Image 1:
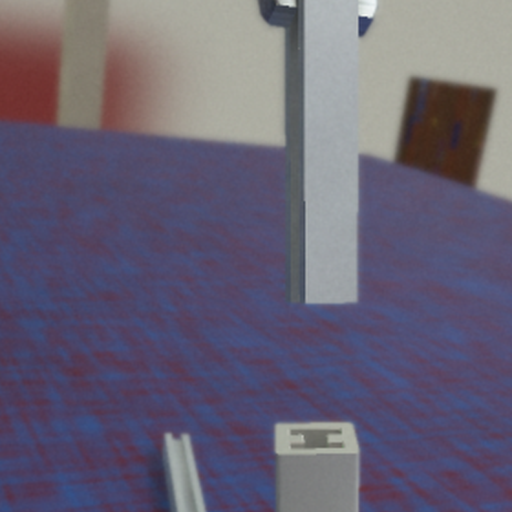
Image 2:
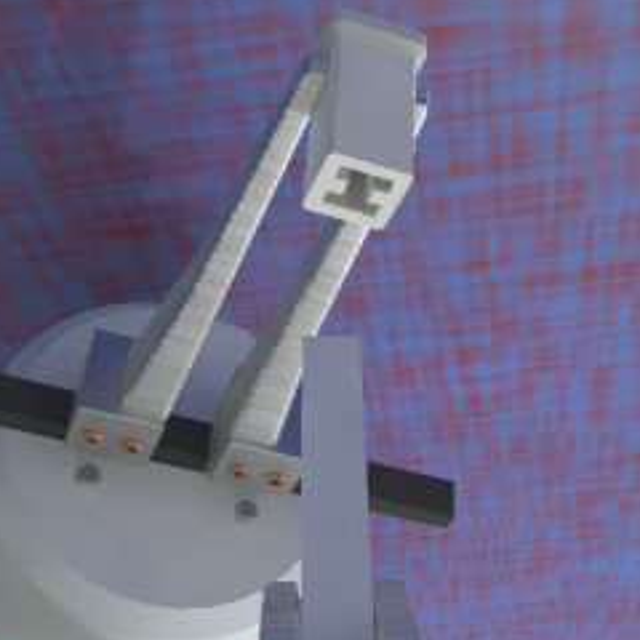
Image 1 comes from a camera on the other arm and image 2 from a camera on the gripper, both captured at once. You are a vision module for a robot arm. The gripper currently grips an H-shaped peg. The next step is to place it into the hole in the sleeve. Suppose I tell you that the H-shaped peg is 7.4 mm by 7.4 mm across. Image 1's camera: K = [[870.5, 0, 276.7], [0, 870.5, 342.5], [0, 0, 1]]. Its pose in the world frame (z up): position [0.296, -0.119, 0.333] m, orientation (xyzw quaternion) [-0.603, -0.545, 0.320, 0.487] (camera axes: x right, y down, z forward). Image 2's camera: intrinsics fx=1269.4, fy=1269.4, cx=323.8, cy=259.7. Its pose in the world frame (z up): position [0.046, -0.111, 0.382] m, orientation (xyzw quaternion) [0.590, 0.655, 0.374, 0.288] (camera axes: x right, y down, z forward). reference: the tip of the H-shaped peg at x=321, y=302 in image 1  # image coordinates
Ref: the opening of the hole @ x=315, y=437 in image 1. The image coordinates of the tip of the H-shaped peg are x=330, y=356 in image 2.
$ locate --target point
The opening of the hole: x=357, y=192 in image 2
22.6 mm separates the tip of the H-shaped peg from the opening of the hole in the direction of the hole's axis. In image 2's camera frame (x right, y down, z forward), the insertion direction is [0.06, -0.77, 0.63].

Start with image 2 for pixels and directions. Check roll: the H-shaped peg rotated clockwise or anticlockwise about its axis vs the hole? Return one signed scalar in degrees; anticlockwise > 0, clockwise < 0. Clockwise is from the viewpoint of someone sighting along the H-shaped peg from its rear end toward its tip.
+19.1

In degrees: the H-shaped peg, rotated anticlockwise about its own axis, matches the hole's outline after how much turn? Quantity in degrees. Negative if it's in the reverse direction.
-19.1

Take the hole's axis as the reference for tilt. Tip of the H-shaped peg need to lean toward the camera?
Yes

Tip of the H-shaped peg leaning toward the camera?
No

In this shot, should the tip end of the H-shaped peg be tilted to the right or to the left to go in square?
It should be tilted to the right.

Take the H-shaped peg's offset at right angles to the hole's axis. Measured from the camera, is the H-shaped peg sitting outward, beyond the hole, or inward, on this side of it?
Outward

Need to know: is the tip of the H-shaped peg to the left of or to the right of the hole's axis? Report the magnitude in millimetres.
Left, 2 mm

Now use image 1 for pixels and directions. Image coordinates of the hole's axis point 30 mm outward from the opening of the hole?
x=316, y=238

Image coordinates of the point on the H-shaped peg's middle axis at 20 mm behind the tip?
x=320, y=151

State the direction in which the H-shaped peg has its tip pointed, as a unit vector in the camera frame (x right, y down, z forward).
[0.01, 1.00, 0.07]

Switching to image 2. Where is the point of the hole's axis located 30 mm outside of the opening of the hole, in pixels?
x=345, y=373

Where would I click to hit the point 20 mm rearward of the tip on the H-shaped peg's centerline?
x=333, y=474

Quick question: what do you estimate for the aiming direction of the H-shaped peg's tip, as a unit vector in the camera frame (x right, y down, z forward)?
[-0.01, -0.64, 0.77]

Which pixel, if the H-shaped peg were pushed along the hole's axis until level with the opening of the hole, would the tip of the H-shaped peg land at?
x=340, y=226

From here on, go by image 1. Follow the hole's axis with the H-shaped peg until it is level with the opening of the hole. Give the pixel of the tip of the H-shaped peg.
x=320, y=457

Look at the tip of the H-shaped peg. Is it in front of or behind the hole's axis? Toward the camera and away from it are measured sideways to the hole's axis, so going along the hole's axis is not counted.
In front
